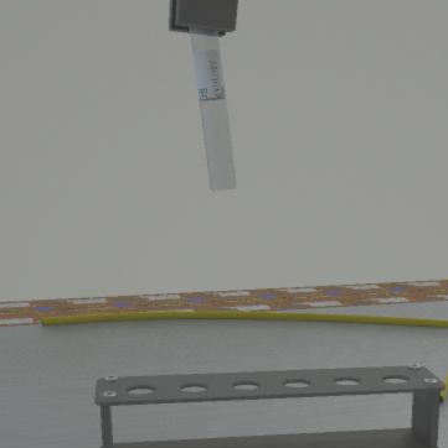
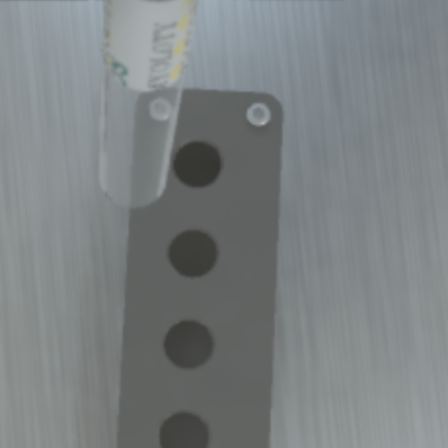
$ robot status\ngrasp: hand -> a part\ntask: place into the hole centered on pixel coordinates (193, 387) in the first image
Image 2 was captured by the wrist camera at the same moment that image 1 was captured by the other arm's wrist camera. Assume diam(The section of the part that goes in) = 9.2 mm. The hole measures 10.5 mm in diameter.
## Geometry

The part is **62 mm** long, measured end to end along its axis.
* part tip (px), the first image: x=224, y=189
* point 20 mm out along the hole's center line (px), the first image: x=192, y=336
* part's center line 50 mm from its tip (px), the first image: x=204, y=39
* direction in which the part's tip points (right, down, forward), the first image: [0.11, 0.97, 0.22]
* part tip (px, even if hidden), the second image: x=132, y=180
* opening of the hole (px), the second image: x=192, y=252
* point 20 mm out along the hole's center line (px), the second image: x=194, y=223
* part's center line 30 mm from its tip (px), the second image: x=145, y=55
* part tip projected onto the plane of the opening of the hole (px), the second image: x=147, y=303
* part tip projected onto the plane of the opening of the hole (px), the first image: x=226, y=392
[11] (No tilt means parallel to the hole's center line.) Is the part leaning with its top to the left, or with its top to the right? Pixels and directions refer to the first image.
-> Top to the left
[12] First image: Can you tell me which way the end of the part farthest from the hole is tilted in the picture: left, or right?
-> Left
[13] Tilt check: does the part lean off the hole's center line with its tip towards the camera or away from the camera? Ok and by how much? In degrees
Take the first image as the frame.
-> towards, 4°
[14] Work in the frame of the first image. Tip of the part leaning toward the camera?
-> Yes
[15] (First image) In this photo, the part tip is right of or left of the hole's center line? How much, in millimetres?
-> right, 12.3 mm
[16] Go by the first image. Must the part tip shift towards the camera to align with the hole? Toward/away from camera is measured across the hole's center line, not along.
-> no
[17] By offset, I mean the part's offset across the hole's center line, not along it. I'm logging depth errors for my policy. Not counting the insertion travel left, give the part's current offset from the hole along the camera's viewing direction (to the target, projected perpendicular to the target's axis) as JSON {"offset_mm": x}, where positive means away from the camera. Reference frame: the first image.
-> {"offset_mm": -8.1}
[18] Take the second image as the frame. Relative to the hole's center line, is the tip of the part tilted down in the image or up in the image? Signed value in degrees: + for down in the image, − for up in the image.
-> 6
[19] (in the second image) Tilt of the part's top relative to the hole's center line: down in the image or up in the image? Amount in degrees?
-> up, 6°
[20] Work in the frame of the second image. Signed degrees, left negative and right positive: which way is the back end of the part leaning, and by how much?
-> +5°
